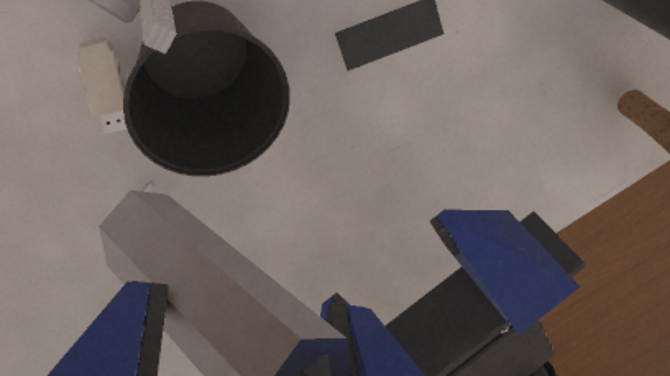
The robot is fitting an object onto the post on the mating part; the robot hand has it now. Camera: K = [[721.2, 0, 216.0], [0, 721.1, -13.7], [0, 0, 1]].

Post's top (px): (159, 38)
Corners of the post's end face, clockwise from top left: (154, 22), (176, 32), (165, 53), (142, 44)
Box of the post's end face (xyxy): [142, 22, 176, 53]
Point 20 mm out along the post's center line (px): (164, 74)
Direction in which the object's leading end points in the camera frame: [-0.53, -0.14, 0.83]
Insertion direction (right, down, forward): [-0.12, -0.33, 0.93]
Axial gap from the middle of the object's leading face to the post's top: 67.5 mm
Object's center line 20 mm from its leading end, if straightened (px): (140, 322)
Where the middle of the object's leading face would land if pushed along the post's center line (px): (131, 54)
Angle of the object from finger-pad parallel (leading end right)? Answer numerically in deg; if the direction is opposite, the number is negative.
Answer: -32
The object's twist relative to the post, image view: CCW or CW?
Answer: CCW
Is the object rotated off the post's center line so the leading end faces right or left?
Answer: Left
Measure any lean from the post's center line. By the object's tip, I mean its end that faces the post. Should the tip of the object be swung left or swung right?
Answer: It should be swung right.
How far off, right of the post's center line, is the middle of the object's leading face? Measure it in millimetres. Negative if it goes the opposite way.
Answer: -7.4
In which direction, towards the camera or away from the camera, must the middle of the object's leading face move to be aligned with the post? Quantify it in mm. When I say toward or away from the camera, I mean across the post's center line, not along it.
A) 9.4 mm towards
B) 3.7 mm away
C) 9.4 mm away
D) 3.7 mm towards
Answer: D
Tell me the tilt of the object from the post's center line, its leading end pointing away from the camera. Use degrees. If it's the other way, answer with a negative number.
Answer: 8
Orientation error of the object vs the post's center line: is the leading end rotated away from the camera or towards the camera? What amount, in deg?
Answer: 8 degrees away
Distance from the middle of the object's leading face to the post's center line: 8.3 mm
